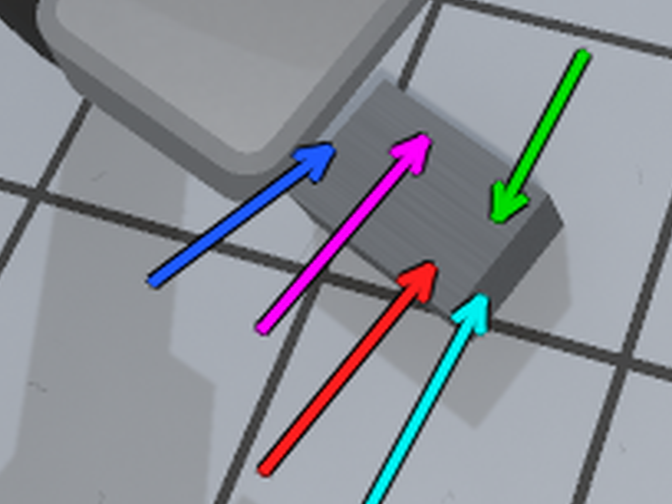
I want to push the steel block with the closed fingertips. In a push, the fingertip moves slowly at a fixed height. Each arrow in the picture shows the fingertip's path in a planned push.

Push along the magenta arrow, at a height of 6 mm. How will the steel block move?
It slides, and turns clockwise by about 45° (seen from above).
